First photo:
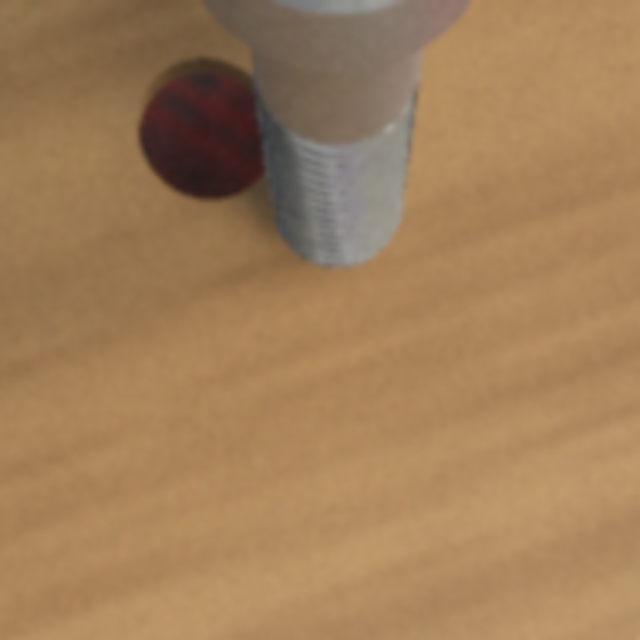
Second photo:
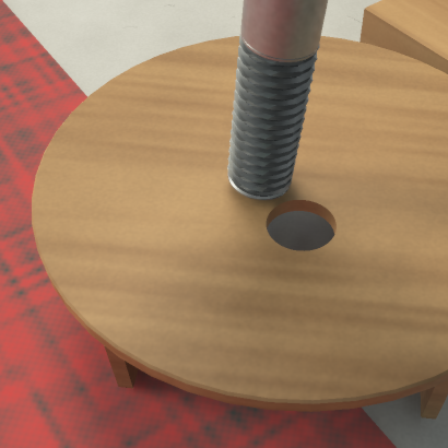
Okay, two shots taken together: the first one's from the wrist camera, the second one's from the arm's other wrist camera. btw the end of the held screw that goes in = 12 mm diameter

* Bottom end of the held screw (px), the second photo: (259, 178)
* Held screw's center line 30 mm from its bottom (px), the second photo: (281, 24)
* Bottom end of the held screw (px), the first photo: (336, 202)
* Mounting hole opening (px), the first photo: (207, 129)
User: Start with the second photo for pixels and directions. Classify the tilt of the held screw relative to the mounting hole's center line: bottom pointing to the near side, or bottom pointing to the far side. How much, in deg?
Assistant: Far side, 1 degree
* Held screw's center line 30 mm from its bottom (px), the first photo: (336, 46)
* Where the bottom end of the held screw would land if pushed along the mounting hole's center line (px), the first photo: (335, 206)
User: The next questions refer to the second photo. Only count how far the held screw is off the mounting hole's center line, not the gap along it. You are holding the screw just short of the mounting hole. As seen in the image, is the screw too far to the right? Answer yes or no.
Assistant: No
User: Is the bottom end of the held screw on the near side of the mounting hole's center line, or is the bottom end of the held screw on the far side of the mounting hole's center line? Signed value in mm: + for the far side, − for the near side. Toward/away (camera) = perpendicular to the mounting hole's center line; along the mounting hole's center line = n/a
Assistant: 10
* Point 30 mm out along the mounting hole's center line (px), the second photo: (313, 69)
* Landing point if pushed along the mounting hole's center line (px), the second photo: (259, 181)
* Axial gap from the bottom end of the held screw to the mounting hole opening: 1 mm
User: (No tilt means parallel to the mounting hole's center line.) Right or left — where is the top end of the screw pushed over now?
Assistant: It is pushed over to the right.
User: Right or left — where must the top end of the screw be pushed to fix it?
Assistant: It must be pushed to the left.
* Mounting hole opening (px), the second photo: (301, 224)
